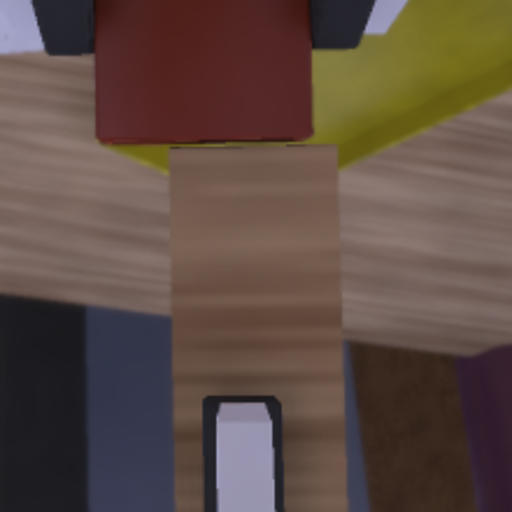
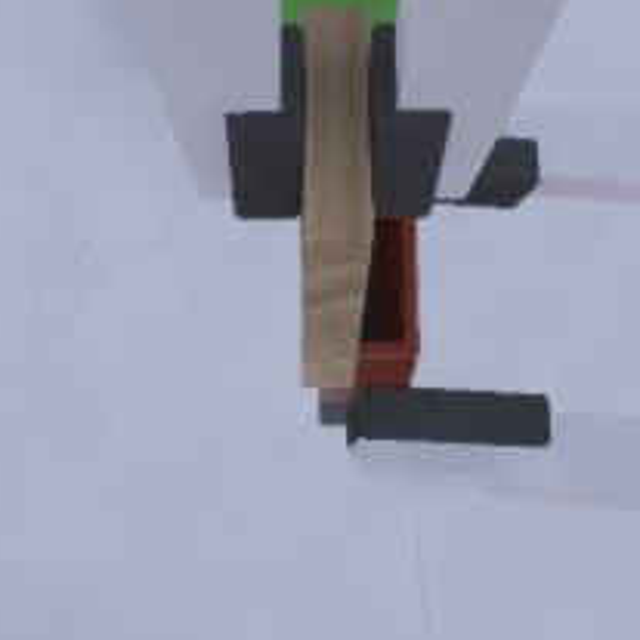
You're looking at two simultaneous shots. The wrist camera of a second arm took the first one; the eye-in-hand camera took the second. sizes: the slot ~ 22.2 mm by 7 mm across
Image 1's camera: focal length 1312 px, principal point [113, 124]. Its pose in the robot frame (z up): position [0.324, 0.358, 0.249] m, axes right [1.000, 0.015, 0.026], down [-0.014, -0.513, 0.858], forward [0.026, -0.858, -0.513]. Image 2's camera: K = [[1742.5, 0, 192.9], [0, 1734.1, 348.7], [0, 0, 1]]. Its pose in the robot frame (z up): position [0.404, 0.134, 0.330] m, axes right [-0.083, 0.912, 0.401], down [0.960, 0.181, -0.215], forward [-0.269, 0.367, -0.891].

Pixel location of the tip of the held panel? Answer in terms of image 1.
[251, 146]
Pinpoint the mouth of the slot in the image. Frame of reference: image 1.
[203, 141]
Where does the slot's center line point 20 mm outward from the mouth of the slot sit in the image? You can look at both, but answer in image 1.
[206, 307]
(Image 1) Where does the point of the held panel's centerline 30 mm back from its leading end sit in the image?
[256, 388]
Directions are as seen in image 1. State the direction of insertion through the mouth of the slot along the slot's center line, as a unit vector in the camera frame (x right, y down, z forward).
[-0.02, -1.00, 0.07]
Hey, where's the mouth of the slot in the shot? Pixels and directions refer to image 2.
[369, 244]
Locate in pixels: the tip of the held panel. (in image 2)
[326, 295]
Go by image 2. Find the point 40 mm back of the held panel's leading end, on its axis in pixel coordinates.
[334, 157]
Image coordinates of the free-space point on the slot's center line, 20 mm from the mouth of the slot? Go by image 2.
[378, 178]
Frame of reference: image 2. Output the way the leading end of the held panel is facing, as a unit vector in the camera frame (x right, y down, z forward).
[0.05, 0.27, 0.96]
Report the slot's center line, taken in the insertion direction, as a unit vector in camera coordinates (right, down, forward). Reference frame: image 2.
[0.05, 0.27, 0.96]
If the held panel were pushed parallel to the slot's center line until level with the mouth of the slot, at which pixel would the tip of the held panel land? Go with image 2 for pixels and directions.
[326, 297]
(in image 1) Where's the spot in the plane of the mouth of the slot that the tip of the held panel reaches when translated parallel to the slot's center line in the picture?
[251, 143]
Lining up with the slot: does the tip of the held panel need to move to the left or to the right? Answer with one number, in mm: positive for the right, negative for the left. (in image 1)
-5.9
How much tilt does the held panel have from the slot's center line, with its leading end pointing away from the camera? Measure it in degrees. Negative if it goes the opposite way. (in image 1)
0
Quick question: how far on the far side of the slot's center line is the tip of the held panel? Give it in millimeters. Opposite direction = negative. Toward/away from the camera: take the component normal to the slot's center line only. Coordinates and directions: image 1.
+5.1
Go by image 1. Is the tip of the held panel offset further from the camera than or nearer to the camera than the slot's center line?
Further
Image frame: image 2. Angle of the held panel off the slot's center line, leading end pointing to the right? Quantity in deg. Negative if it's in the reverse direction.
0
